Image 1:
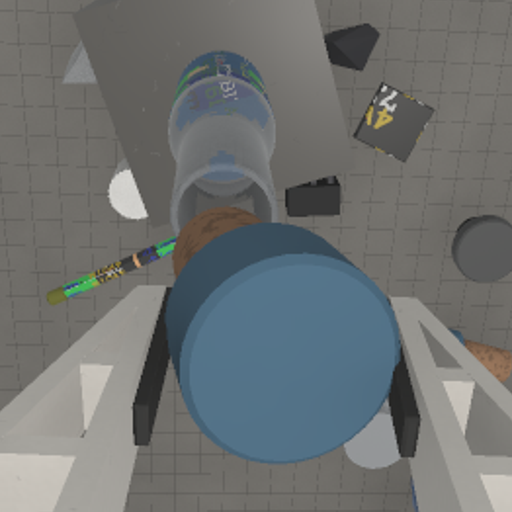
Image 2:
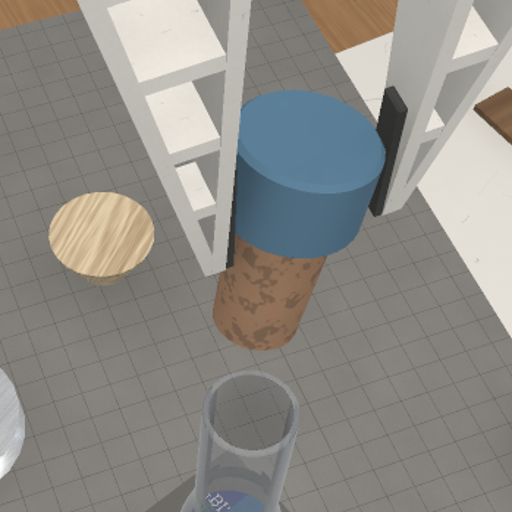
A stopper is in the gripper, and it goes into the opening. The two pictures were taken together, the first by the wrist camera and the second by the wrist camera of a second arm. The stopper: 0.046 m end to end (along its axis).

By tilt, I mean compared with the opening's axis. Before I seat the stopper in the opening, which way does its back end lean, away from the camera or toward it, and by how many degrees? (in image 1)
Toward the camera, by 5.4 degrees.

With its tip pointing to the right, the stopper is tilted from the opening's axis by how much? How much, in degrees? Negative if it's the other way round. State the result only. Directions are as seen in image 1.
-10.0

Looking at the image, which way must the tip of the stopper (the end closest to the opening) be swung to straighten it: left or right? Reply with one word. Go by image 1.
right

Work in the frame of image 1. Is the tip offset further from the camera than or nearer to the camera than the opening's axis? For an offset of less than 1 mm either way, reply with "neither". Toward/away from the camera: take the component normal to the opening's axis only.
nearer
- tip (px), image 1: (224, 257)
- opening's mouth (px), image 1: (224, 216)
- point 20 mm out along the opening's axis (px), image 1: (225, 252)
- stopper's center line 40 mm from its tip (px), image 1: (283, 348)
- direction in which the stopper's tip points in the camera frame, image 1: [-0.24, -0.32, 0.92]
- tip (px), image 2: (255, 317)
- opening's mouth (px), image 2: (251, 411)
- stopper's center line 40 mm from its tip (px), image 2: (301, 162)
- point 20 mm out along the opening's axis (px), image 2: (259, 366)
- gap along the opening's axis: 33.1 mm
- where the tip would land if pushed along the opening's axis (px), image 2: (242, 397)
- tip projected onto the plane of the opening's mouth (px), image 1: (222, 197)

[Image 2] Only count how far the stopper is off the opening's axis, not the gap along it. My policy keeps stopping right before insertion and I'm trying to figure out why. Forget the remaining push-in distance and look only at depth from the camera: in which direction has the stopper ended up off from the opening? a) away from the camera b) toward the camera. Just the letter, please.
a

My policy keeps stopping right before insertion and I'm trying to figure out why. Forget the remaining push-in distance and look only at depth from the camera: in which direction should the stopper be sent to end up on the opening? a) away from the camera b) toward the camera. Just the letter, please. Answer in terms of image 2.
b
